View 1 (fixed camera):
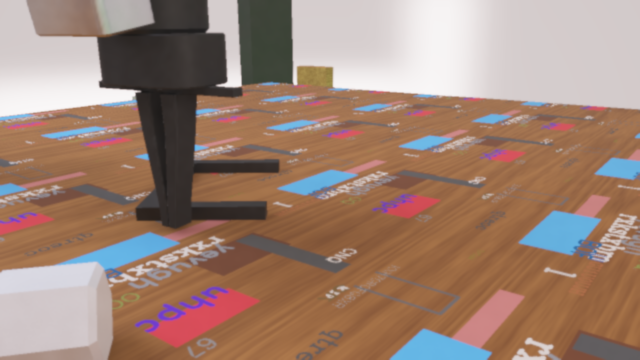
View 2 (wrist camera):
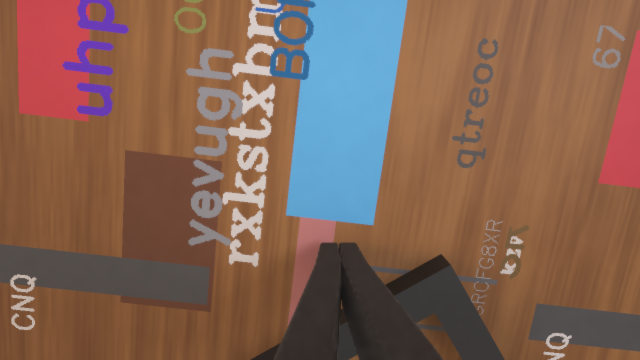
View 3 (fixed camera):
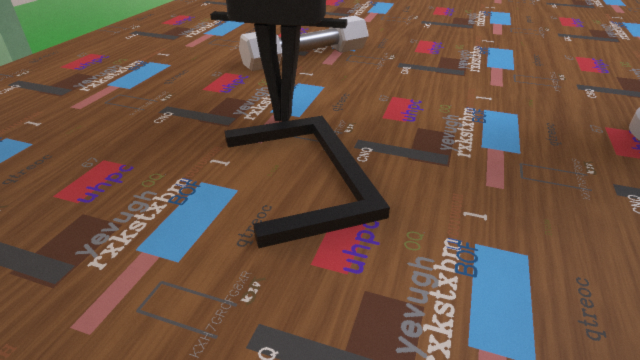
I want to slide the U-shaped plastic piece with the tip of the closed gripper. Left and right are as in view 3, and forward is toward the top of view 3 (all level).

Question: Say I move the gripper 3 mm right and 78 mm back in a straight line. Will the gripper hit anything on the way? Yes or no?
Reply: Yes
